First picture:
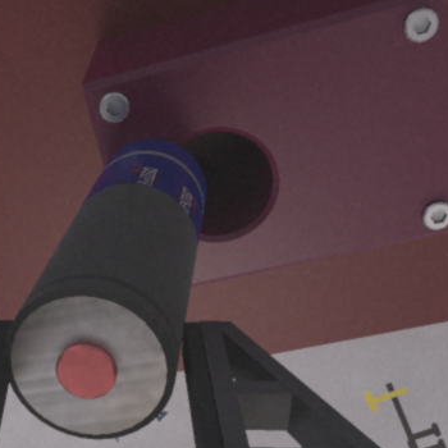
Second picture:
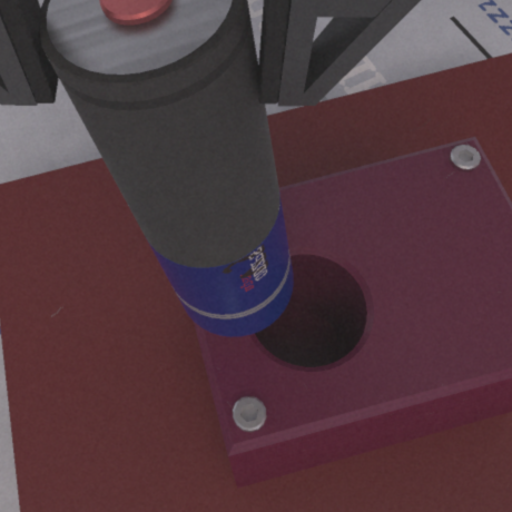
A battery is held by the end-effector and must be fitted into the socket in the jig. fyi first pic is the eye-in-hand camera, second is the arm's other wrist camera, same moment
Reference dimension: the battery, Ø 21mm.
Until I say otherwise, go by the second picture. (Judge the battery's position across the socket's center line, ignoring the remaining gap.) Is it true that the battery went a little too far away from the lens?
Yes

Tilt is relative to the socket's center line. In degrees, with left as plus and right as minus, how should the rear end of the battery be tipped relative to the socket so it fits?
-6°

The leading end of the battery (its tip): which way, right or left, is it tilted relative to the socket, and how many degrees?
Right, 6°

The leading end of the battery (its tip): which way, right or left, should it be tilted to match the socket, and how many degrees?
Left, 6°

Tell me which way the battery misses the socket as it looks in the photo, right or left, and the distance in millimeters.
Left, 13.4 millimeters
